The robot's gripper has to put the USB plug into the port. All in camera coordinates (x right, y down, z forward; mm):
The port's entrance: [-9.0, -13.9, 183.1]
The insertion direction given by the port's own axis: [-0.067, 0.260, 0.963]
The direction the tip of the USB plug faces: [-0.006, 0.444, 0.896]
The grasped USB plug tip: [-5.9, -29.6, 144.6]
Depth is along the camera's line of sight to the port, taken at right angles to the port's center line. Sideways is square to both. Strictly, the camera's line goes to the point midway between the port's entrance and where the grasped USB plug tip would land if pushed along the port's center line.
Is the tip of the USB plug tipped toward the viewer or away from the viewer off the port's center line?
Toward
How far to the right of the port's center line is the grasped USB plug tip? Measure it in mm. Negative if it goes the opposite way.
0.1
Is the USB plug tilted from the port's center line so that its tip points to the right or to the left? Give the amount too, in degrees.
4 degrees right
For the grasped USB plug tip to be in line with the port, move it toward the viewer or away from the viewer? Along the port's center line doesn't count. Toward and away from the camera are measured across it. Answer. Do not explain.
Toward
